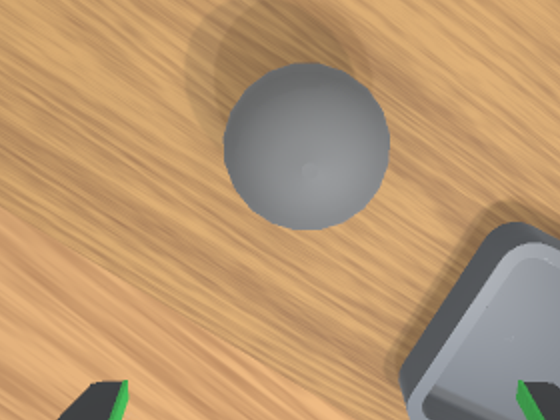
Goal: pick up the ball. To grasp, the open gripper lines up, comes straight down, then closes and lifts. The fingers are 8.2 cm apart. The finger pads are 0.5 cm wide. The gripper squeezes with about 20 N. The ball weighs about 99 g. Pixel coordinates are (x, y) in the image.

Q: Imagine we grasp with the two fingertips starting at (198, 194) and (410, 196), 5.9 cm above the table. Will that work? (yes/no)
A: no
